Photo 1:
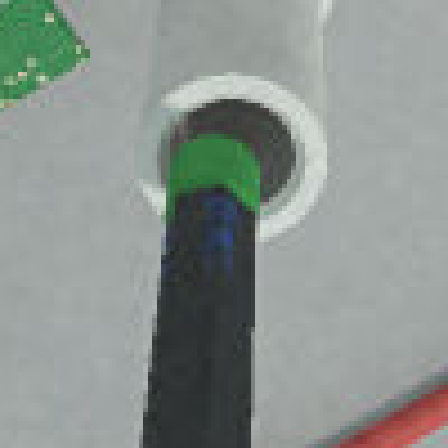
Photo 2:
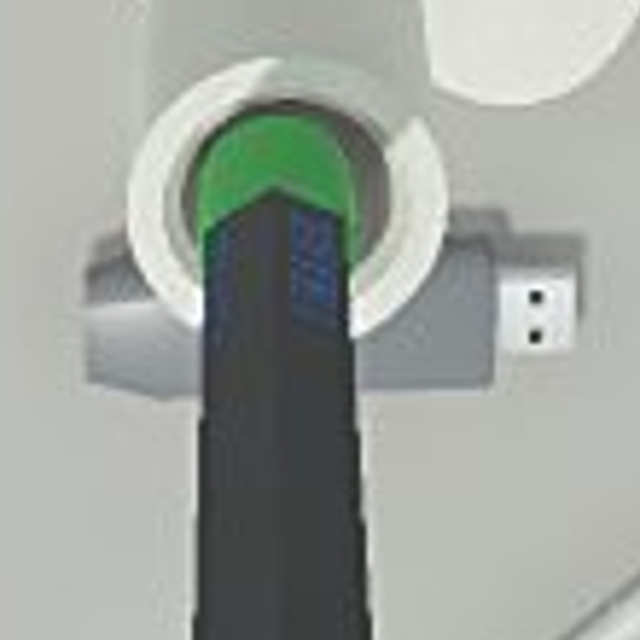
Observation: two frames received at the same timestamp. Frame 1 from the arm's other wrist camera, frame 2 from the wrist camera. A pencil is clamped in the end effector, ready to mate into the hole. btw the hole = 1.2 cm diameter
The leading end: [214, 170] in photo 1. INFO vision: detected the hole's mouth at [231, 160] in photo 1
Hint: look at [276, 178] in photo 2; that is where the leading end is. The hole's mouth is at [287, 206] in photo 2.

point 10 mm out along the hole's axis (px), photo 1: [228, 216]
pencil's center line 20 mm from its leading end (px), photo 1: [206, 291]
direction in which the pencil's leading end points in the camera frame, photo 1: [0.01, -0.32, 0.95]
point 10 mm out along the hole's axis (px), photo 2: [290, 294]
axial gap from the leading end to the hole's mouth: 0.1 mm
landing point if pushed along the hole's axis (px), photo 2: [276, 177]
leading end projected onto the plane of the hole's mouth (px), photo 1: [214, 169]

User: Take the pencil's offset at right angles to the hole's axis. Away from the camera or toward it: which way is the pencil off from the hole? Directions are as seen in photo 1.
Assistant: away

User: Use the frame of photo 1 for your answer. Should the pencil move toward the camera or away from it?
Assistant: toward

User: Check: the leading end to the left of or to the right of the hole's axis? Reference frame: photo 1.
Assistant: left
